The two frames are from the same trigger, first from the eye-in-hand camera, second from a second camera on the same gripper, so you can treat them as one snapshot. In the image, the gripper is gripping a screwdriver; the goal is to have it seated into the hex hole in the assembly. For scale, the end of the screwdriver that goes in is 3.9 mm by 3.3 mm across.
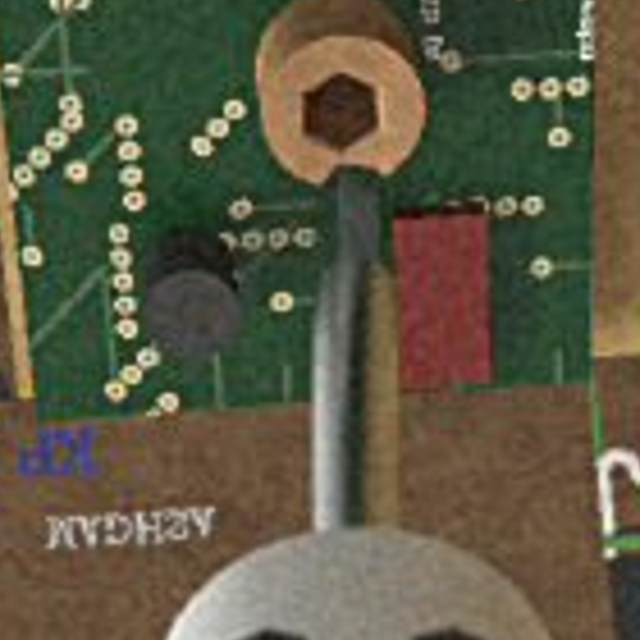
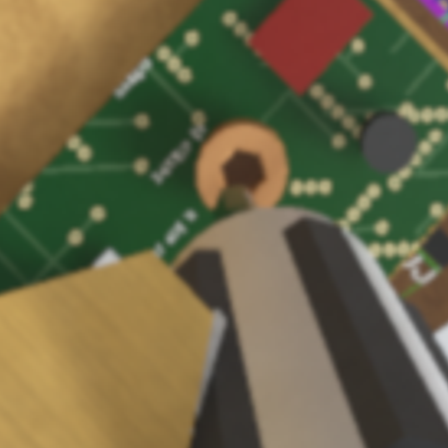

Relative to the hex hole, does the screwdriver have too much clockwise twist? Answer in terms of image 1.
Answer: No.
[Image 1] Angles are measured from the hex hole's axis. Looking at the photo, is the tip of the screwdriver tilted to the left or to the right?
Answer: To the right.
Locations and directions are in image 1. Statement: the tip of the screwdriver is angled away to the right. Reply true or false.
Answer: true
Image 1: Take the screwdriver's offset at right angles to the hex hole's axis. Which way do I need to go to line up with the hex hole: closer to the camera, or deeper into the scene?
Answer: Deeper into the scene.
